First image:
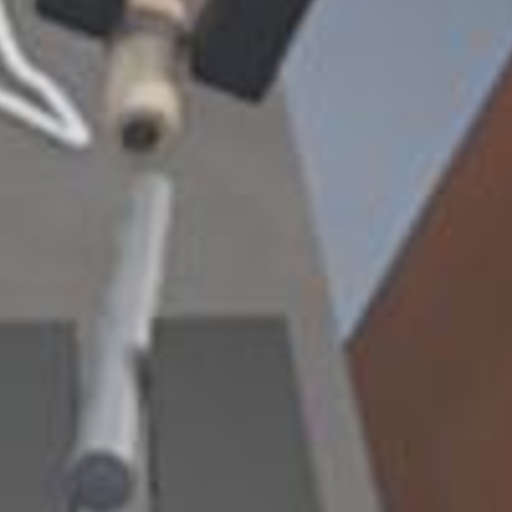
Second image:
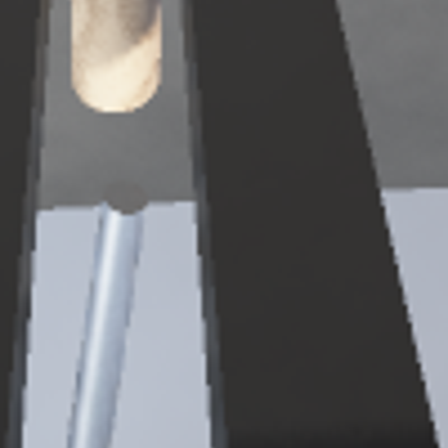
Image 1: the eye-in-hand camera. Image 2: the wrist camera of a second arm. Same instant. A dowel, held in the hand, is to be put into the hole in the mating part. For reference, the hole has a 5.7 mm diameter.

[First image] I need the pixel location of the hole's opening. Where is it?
(140, 137)

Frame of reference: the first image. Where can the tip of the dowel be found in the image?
(150, 194)

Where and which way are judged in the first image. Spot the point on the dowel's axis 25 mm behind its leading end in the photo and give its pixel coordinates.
(138, 265)

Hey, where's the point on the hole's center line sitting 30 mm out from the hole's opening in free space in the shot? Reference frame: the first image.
(134, 263)

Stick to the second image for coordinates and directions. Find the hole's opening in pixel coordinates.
(116, 77)

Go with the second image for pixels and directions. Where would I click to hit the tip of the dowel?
(125, 197)

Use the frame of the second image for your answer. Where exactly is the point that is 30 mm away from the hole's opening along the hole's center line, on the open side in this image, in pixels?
(116, 263)

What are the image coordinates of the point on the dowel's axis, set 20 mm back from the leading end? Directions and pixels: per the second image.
(103, 346)

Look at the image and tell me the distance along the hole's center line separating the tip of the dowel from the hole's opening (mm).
16.6

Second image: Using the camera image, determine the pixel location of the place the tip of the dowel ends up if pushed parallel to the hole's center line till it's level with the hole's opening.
(125, 89)

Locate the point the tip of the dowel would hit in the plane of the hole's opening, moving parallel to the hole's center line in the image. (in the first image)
(152, 129)

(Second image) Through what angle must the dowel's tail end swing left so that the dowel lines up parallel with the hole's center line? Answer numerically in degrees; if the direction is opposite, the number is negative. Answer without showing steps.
-7

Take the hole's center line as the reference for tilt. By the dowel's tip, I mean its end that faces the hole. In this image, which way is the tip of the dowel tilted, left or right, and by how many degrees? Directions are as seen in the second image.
Right, 7 degrees

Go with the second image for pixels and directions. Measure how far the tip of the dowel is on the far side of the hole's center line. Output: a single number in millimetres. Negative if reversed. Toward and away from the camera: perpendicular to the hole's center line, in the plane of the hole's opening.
-1.7

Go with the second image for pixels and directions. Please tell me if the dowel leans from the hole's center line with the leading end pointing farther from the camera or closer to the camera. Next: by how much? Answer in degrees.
12° farther

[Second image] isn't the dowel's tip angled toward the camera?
no

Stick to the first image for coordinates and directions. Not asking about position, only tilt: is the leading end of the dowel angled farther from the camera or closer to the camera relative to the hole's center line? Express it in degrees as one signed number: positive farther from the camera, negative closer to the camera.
14

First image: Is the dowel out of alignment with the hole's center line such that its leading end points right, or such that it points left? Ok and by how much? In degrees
3° right
